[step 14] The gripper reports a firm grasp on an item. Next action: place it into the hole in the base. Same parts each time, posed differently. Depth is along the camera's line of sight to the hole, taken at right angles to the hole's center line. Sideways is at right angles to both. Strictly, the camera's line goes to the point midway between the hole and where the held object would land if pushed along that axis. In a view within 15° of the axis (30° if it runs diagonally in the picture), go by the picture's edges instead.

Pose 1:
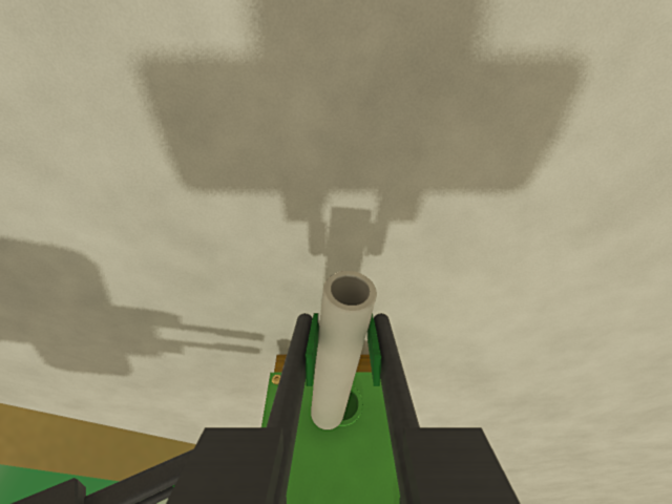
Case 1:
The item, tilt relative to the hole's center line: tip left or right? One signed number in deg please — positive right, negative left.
-6
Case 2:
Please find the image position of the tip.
(327, 411)
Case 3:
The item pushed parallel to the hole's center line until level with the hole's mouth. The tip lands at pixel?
(327, 413)

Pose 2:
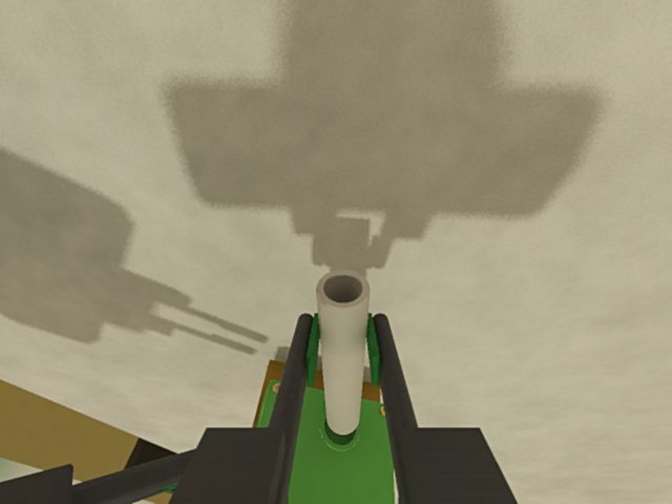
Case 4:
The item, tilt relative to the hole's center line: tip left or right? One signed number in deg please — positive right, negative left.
18
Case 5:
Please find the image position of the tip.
(343, 416)
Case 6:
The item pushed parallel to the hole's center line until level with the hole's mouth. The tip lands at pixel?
(337, 423)

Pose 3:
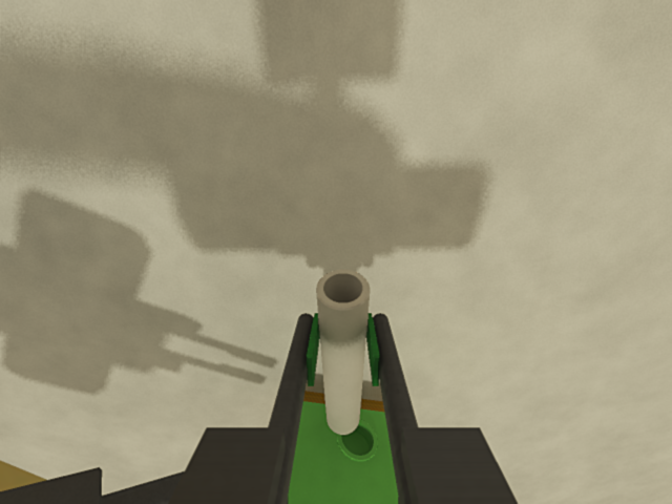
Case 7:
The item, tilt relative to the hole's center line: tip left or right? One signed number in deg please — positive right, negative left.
8
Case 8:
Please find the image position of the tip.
(343, 416)
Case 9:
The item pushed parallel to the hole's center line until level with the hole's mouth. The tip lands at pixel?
(337, 429)

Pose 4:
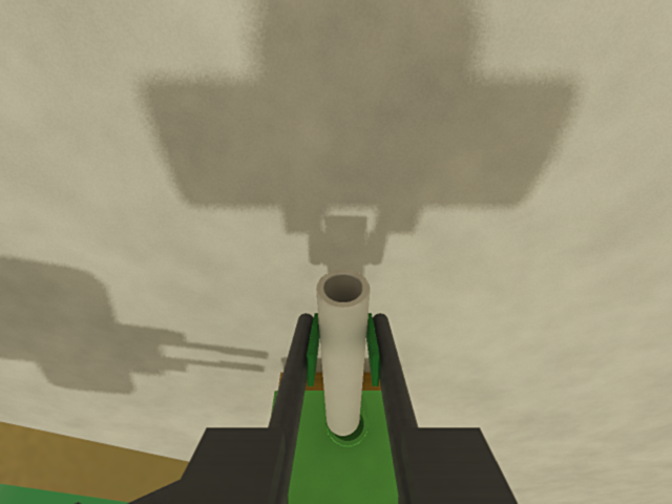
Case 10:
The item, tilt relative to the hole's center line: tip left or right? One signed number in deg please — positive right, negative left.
0
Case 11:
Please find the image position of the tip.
(342, 417)
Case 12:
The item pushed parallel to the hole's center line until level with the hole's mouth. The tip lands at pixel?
(342, 424)

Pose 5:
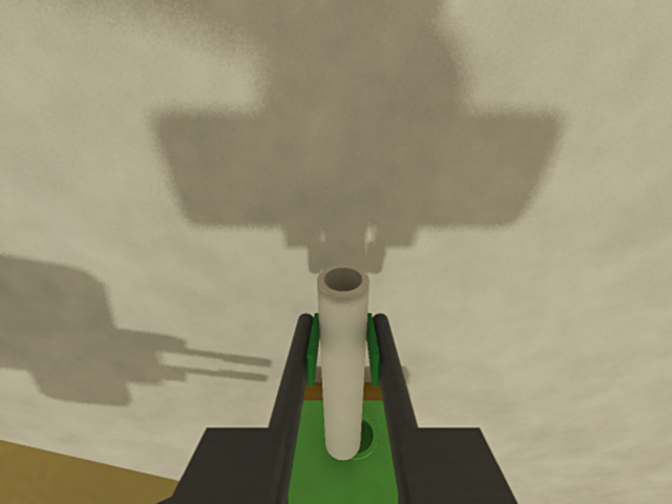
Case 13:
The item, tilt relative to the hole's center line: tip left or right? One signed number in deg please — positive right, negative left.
0
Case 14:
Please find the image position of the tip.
(342, 441)
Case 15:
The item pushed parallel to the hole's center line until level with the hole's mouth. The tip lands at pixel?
(342, 443)

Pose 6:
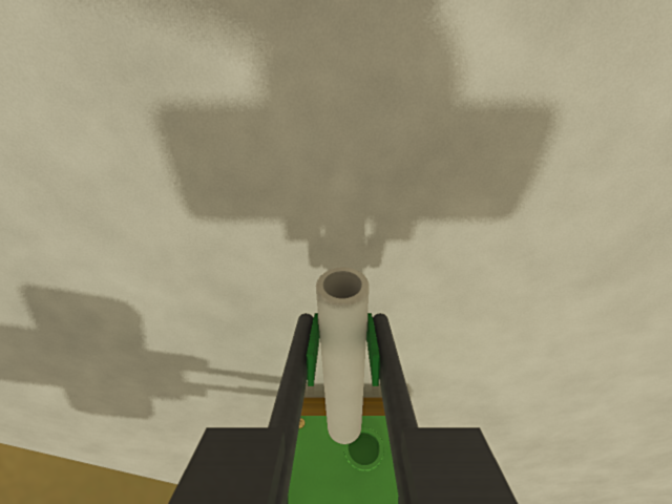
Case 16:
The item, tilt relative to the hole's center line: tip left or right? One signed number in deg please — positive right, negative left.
1
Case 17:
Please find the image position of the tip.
(344, 425)
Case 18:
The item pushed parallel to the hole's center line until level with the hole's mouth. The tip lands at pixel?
(344, 448)

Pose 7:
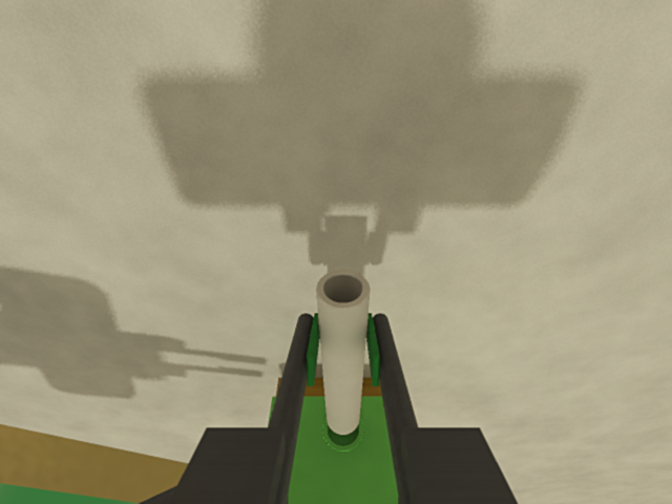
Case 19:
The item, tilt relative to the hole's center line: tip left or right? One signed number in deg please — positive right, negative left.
0
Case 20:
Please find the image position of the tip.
(343, 416)
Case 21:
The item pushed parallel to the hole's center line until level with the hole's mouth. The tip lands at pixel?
(343, 428)

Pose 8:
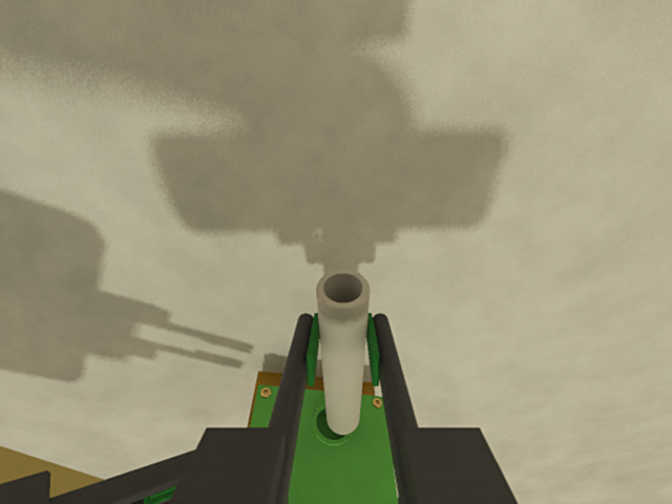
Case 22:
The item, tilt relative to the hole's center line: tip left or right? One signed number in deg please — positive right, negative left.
9
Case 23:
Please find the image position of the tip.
(343, 416)
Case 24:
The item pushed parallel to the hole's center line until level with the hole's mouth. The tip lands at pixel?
(340, 422)
